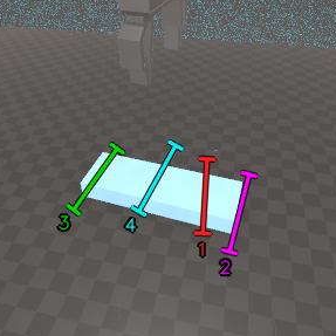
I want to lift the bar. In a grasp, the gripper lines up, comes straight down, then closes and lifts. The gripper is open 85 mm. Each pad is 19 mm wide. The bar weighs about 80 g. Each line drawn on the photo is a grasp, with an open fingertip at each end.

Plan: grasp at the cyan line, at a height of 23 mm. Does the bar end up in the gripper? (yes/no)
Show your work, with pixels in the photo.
Open fingertips: (138, 211) and (175, 145)
Way in: clear.
Between the pads: nothing. They close 7 mm short of it.
Answer: no
